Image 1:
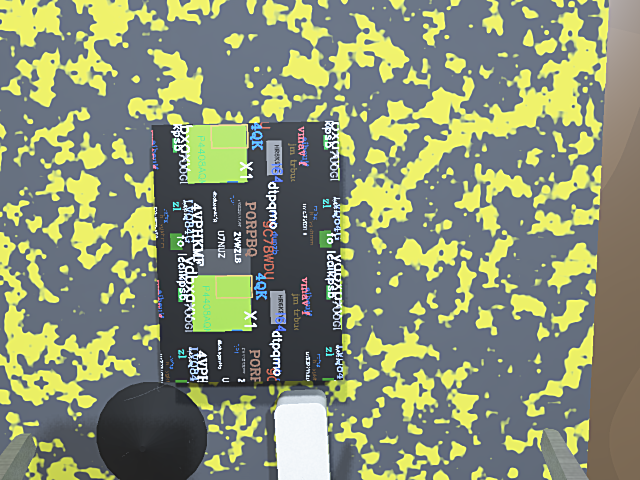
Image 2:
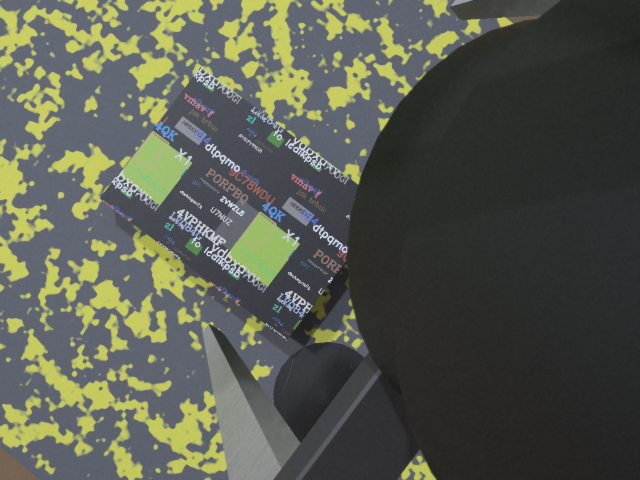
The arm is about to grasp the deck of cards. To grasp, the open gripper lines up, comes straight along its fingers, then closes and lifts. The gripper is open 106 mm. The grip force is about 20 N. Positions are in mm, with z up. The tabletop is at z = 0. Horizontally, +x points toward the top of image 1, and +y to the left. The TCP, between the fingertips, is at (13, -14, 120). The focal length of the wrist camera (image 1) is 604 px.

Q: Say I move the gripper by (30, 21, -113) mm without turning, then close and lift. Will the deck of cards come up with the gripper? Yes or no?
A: Yes

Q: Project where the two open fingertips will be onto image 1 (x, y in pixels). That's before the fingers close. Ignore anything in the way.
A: (118, 250) and (388, 246)

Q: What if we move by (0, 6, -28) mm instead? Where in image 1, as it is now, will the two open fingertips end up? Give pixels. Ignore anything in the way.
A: (62, 396) and (477, 392)

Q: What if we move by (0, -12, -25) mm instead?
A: (128, 401) and (554, 397)
